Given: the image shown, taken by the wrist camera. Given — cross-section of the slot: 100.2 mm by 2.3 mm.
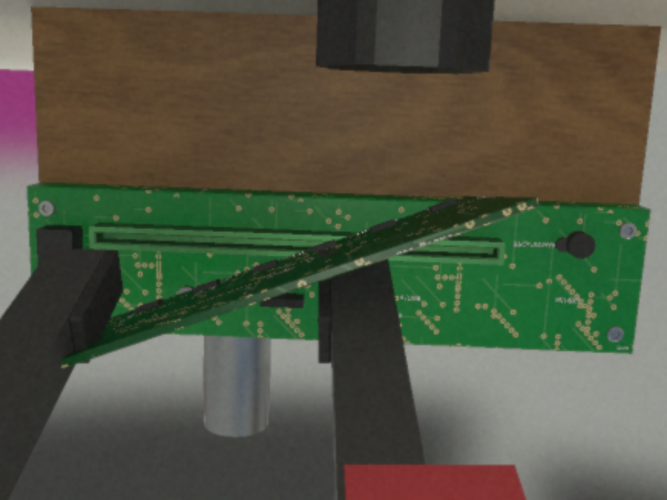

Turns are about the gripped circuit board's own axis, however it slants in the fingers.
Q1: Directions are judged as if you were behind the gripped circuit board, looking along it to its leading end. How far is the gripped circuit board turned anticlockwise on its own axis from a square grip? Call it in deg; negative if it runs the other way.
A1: 18.9

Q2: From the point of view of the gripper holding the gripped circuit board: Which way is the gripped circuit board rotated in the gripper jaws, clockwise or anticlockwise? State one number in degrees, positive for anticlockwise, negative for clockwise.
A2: 18.9
